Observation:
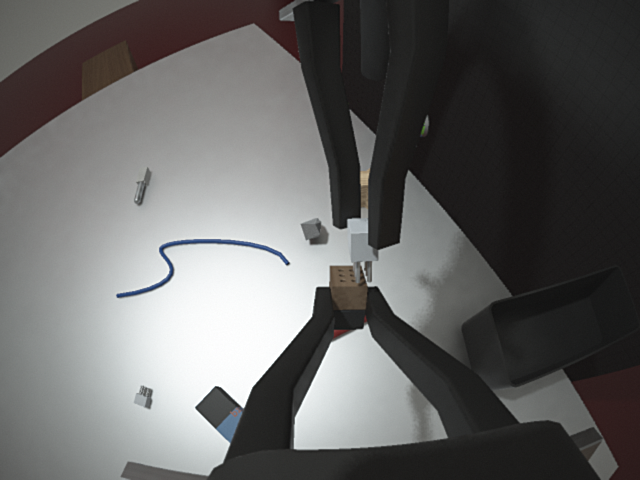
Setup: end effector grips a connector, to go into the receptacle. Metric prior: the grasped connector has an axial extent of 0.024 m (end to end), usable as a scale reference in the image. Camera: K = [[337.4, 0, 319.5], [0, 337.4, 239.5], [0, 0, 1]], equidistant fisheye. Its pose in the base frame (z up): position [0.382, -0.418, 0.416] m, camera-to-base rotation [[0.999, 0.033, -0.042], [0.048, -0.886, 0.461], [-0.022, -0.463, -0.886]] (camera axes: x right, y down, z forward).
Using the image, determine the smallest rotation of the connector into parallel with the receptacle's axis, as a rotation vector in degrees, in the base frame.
[-2, 3, -2]
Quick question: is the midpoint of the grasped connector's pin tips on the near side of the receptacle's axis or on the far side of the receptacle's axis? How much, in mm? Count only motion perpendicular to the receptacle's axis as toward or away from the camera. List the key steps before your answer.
Tip at (362, 275), receptacle at (347, 275)
Gap along the axis ≈ 2.6 mm
Pushed straight in, it lands at (361, 281)
Its miss has a component of 4.9 px to the near side
Scale that way ≈ 1.04 px/mm
Offset = 4.9 / 1.04 = 4.7 mm
Answer: 4.7 mm to the near side
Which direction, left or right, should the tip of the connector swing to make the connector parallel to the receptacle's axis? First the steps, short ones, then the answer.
Tip at (362, 275)
20 mm back along its center line: (362, 234)
If it were straight, that would be at (365, 233)
The difference has a component of 2.8 px left
At about 2.39 px/mm, that's 2.8 / 2.39 = 1.2 mm
Its tail end leans asin(1.2 / 20) = 3° that way, so its tip points right
Answer: left
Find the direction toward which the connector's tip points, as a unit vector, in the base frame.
[0.06, -0.63, -0.78]
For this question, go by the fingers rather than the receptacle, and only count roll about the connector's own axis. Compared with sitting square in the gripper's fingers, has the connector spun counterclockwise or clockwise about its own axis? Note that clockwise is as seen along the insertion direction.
clockwise
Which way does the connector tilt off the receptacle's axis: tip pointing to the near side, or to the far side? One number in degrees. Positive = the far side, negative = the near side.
2
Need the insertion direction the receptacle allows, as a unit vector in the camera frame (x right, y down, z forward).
[-0.01, 0.93, 0.37]
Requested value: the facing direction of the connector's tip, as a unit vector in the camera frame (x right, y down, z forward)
[0.05, 0.92, 0.40]
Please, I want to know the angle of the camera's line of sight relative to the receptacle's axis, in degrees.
62
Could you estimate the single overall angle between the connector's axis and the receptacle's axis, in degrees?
4
